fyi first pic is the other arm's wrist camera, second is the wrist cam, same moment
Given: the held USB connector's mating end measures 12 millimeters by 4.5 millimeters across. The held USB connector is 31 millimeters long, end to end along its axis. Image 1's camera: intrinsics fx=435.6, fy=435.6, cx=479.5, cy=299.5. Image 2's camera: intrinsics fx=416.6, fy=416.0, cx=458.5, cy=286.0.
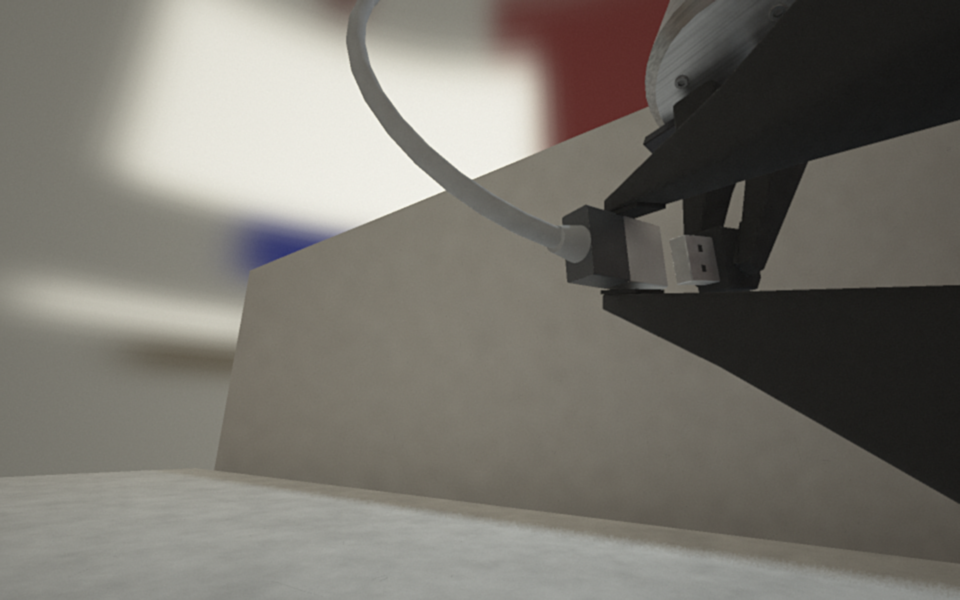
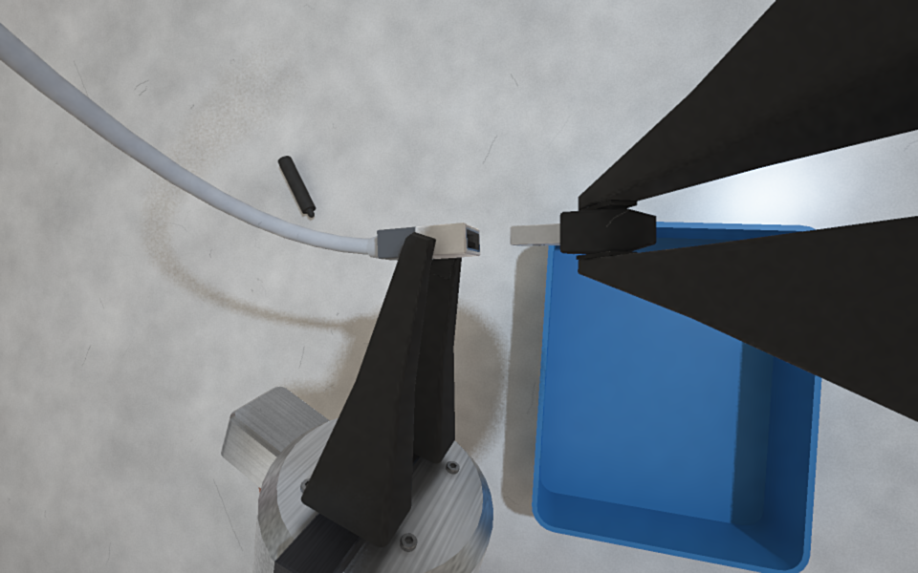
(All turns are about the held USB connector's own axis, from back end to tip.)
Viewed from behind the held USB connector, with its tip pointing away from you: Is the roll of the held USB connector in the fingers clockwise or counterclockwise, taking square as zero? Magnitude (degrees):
3° counterclockwise
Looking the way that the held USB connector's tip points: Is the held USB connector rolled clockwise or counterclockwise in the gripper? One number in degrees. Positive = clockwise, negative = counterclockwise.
-3
